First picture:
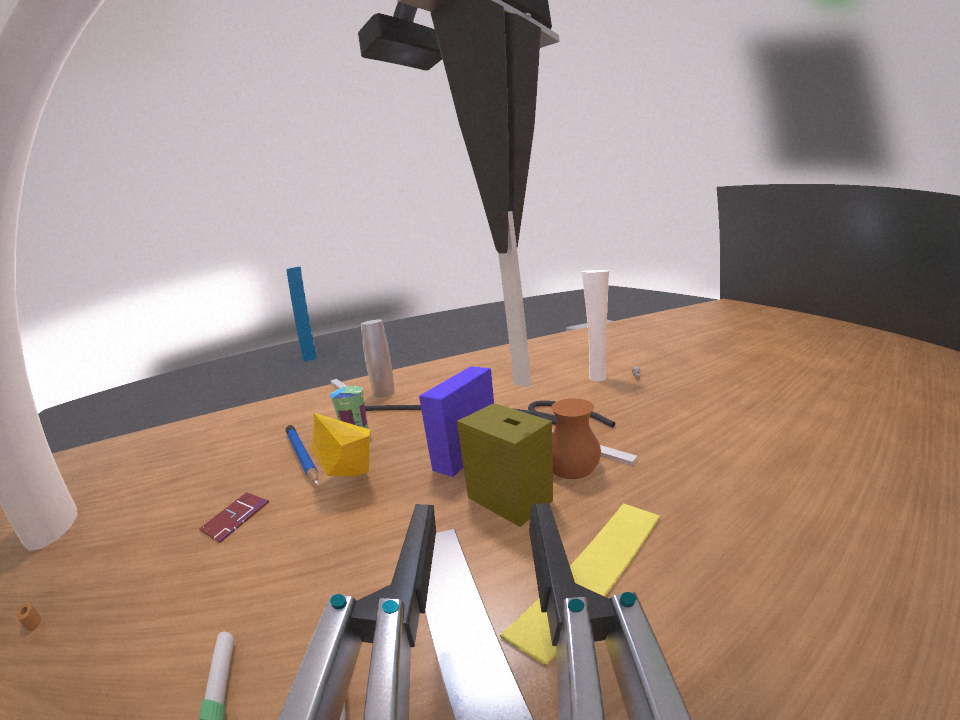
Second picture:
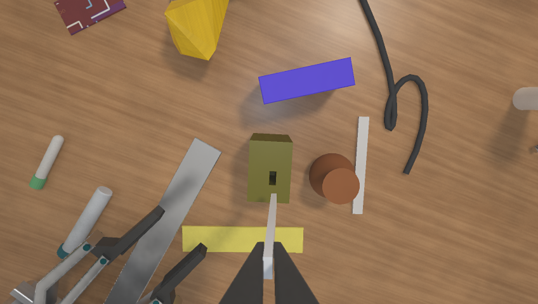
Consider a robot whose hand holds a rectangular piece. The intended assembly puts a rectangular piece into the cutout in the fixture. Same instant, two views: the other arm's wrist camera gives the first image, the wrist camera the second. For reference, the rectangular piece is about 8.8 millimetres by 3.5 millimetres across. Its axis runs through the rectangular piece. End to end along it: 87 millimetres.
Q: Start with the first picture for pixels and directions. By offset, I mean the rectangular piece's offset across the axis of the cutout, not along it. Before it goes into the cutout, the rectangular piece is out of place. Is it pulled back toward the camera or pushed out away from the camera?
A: Pulled back

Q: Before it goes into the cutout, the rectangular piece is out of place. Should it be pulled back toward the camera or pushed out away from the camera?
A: Pushed out

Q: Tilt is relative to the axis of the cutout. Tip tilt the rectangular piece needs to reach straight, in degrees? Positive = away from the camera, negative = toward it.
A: -2°

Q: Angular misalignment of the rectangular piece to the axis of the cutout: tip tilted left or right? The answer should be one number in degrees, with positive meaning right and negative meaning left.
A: 2
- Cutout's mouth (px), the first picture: (511, 421)
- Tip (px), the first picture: (522, 384)
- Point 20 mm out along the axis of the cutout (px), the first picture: (509, 387)
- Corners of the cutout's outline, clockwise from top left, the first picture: (502, 420), (508, 417), (521, 422), (515, 425)
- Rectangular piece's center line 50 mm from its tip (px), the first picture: (512, 288)
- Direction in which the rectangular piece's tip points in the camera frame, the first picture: [0.13, 0.93, 0.33]
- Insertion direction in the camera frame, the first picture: [0.10, 0.95, 0.31]
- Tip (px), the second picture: (273, 200)
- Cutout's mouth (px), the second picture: (272, 178)
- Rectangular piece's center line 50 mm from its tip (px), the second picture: (271, 230)
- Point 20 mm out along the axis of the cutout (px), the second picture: (273, 185)
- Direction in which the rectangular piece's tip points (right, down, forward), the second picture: [0.04, -0.15, 0.99]
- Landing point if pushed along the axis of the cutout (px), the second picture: (273, 190)
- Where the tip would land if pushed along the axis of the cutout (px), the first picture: (525, 424)
